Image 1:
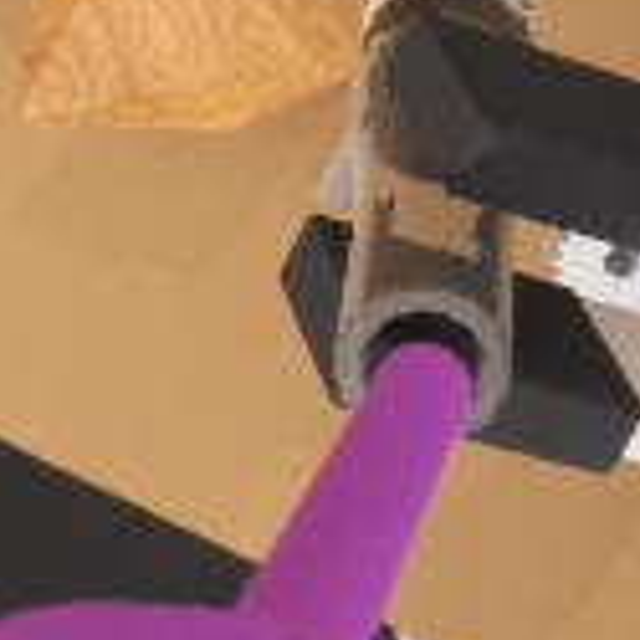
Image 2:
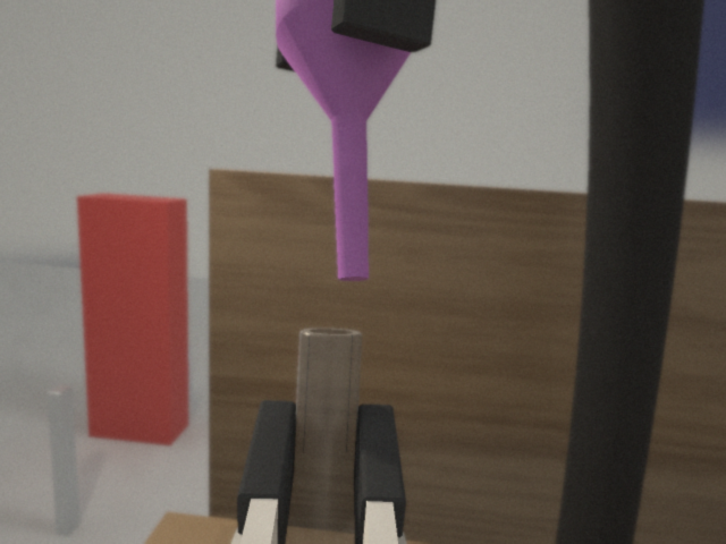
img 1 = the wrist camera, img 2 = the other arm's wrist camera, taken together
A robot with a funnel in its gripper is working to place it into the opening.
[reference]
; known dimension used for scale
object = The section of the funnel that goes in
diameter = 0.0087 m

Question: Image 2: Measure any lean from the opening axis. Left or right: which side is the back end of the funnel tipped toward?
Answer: Left
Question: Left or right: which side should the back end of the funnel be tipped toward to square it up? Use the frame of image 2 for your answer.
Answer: Right
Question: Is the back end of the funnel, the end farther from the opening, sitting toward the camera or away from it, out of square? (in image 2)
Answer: Away from it
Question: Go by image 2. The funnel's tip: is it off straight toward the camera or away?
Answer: Toward, by 10°.
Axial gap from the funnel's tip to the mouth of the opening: 12 mm
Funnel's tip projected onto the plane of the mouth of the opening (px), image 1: (430, 313)
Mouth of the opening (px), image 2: (331, 331)
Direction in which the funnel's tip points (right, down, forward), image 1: [0.26, -0.32, 0.91]
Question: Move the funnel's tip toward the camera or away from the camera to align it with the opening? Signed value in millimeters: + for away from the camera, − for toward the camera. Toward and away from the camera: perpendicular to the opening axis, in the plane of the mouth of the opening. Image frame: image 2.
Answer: -2
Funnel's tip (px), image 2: (353, 279)
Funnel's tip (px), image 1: (425, 385)
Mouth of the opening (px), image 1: (423, 367)
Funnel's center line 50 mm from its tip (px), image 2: (348, 79)
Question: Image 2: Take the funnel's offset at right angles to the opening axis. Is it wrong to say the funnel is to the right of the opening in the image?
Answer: No
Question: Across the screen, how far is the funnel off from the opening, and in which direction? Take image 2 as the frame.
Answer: 5 mm to the right
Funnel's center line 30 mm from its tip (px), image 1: (318, 597)
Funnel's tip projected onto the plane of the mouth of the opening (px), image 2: (350, 331)
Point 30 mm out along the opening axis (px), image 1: (407, 571)
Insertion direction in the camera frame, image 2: [-0.05, 1.00, 0.00]
